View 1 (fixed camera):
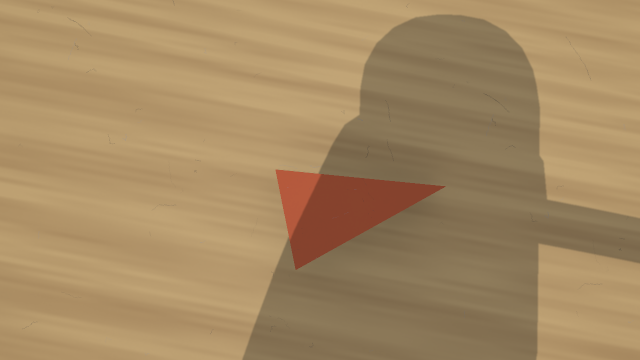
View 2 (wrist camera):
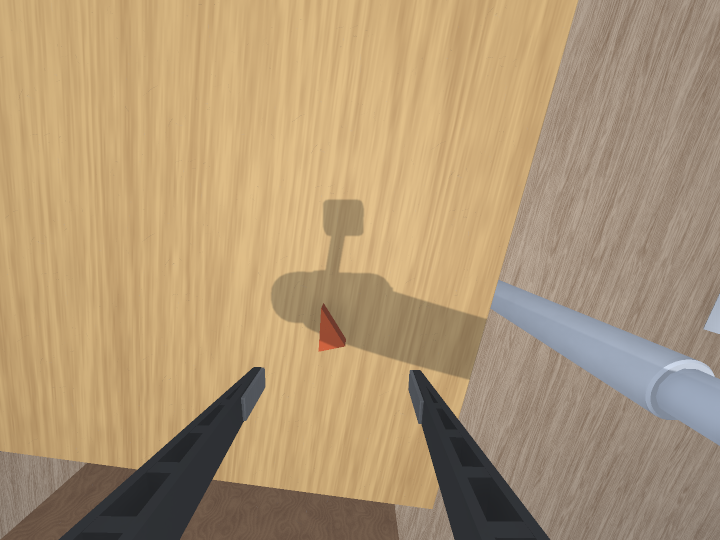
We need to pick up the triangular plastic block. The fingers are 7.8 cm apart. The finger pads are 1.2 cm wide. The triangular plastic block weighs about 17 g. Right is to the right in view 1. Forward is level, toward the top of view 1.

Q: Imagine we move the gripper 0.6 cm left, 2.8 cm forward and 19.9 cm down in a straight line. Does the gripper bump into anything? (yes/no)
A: yes
